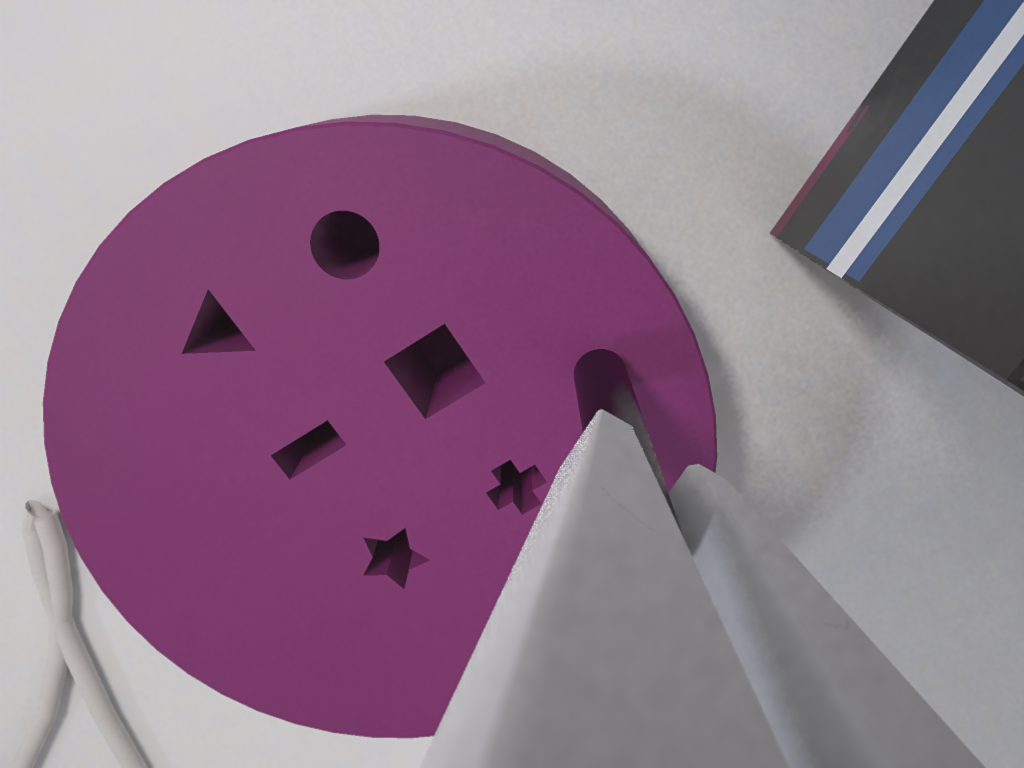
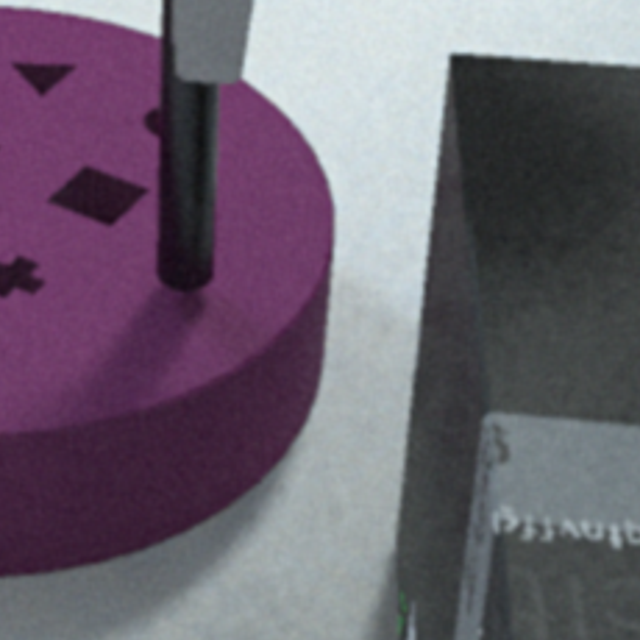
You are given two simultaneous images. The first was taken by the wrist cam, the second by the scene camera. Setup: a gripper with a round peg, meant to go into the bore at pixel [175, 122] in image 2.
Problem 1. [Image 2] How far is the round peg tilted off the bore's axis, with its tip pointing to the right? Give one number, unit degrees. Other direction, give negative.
1
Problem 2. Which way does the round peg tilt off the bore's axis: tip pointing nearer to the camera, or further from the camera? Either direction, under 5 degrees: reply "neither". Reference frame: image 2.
neither
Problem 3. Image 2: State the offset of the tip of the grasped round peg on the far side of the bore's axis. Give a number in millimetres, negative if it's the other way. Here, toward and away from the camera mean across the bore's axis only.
-40
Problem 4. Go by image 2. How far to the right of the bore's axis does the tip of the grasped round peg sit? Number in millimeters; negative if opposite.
2
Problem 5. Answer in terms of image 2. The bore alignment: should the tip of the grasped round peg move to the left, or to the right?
left
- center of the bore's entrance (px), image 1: (344, 245)
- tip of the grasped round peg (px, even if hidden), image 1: (599, 371)
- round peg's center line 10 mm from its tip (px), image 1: (606, 397)
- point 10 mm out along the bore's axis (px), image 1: (330, 259)
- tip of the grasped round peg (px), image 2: (184, 279)
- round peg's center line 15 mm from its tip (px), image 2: (187, 185)
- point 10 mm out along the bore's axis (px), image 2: (178, 64)
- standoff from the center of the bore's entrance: 2 mm
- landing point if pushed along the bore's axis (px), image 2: (184, 292)
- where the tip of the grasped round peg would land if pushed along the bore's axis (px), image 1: (598, 367)
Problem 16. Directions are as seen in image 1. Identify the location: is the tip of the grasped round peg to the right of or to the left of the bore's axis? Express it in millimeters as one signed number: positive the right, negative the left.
36
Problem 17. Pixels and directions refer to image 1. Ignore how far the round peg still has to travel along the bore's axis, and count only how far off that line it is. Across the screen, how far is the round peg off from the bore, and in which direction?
36 mm to the right
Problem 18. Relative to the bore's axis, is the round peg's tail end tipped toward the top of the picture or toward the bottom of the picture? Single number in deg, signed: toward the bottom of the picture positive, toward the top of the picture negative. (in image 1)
1
